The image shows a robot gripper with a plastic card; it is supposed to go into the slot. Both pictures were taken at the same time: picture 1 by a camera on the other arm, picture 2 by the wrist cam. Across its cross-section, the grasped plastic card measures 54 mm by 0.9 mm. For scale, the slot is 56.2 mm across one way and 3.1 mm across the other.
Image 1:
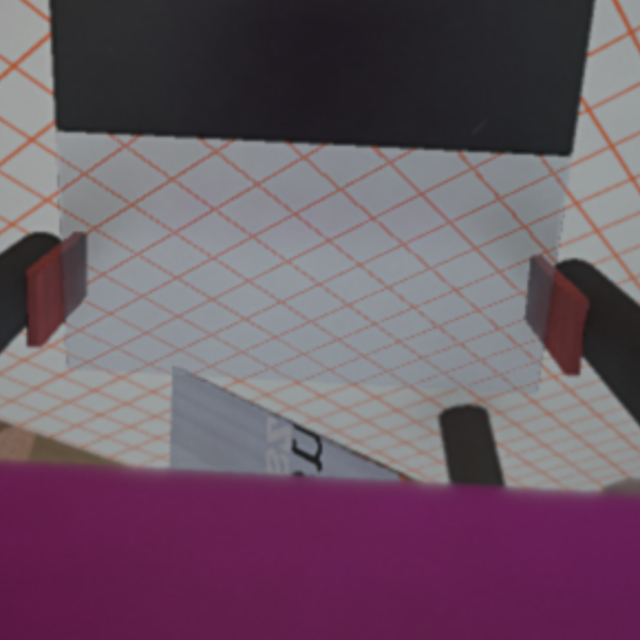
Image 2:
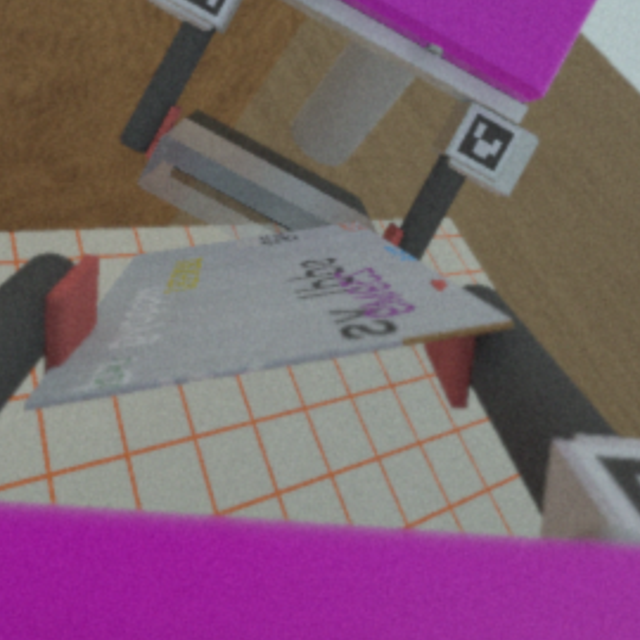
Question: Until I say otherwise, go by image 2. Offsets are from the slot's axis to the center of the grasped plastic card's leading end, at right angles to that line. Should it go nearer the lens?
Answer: Yes
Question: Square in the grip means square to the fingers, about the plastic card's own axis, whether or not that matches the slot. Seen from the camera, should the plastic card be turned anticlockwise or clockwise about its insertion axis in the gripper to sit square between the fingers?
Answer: Clockwise
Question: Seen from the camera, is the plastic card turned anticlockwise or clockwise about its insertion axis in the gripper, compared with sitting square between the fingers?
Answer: Anticlockwise
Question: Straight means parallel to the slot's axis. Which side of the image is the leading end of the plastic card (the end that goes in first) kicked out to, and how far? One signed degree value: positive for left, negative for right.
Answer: 4°
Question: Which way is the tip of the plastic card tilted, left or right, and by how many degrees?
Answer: Left, 4 degrees
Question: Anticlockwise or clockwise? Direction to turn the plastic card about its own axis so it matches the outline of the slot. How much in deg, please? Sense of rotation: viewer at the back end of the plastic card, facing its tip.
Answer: 36 degrees clockwise
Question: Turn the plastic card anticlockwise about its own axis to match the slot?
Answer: no
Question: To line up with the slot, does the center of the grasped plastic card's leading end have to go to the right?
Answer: yes
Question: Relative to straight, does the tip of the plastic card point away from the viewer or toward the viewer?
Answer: away
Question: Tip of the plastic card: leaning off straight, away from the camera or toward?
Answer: Away
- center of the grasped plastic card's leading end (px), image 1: [282, 416]
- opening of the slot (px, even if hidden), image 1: [302, 348]
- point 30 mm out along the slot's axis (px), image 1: [295, 507]
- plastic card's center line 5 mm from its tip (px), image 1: [280, 446]
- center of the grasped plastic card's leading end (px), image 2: [248, 239]
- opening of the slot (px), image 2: [264, 221]
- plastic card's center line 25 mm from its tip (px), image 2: [252, 258]
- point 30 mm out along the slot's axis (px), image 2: [260, 259]
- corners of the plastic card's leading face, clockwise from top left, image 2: [141, 253], [350, 222], [351, 225], [142, 257]
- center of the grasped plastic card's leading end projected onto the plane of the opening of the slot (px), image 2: [251, 222]
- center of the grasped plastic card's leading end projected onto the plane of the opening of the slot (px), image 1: [285, 339]
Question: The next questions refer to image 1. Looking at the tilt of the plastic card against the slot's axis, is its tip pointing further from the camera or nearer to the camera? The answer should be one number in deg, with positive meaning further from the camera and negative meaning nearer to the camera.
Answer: 10
